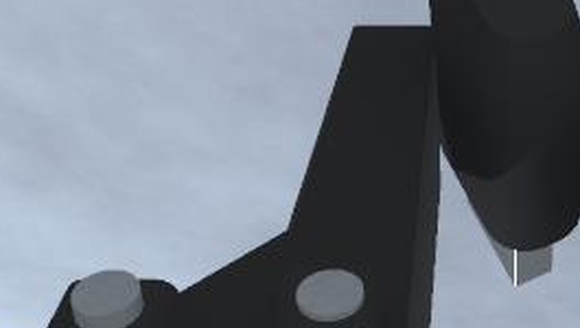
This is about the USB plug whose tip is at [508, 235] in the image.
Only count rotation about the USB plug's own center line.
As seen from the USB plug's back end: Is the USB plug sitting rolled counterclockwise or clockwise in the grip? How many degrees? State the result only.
counterclockwise, 27°
